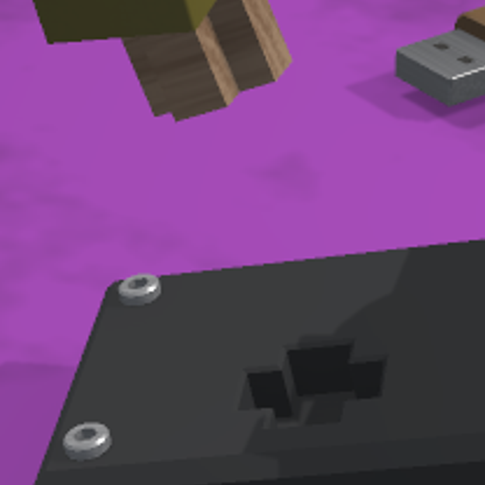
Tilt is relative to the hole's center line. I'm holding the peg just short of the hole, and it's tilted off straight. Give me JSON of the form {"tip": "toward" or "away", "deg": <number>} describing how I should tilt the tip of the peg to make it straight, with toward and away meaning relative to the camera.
{"tip": "away", "deg": 10}
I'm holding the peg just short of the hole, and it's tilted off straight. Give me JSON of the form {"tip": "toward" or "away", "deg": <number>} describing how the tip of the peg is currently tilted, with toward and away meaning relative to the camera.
{"tip": "toward", "deg": 10}
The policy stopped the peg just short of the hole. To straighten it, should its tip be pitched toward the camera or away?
Its tip should be pitched away from the camera.
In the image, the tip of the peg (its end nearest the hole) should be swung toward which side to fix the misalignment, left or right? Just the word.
left
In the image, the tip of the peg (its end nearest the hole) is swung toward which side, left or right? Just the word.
right
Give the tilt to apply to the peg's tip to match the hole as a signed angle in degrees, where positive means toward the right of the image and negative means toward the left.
-9°
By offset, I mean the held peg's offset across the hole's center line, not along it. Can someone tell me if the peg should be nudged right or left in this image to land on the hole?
It should be nudged right.
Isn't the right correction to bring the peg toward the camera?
No
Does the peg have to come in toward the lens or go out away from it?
out
